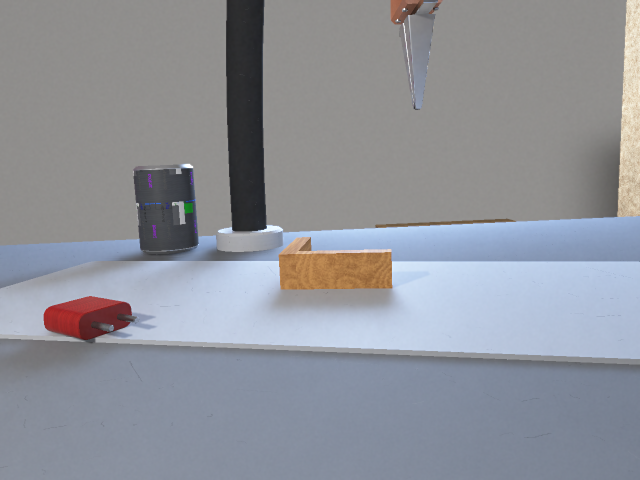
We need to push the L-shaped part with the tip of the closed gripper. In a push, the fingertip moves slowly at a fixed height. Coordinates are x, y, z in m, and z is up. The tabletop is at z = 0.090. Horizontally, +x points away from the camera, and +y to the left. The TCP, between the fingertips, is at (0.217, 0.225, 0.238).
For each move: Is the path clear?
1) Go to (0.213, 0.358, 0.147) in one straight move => Yes.
